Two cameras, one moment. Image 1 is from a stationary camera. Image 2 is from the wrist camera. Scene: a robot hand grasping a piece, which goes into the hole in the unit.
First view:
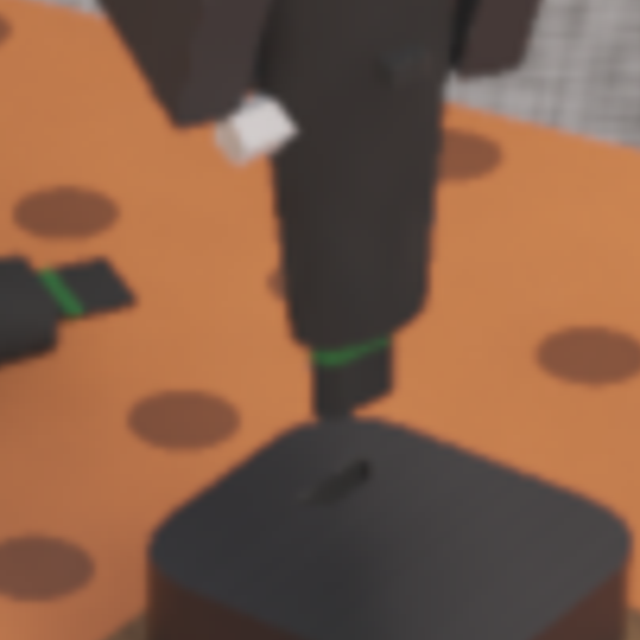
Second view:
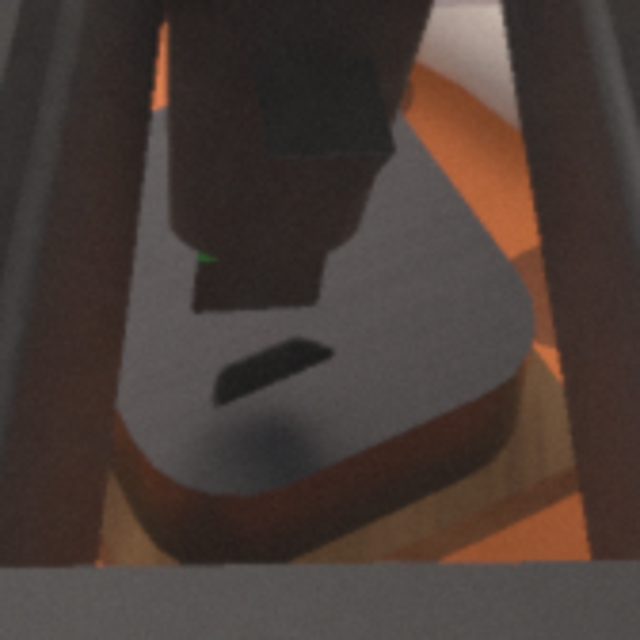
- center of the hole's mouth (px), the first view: [340, 483]
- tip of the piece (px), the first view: [359, 402]
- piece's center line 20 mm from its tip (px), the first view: [357, 210]
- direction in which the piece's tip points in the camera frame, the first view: [0.11, 0.74, 0.66]
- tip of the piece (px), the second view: [252, 299]
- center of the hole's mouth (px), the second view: [268, 366]
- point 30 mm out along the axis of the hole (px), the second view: [279, 105]
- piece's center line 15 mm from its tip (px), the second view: [274, 160]
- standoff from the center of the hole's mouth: 8.1 mm
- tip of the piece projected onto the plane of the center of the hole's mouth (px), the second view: [250, 363]
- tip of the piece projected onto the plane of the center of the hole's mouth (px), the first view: [355, 481]
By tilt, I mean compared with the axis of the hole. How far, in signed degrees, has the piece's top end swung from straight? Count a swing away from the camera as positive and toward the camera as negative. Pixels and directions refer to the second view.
+3°
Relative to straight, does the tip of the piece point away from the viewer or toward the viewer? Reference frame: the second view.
toward
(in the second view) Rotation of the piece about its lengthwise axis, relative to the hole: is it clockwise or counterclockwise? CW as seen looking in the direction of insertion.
clockwise
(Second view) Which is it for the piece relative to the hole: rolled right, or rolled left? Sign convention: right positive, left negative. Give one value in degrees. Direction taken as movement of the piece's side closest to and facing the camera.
-19
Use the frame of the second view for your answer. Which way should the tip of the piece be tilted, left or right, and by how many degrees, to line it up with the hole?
Right, 4 degrees
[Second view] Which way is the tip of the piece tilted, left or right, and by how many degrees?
Left, 4 degrees
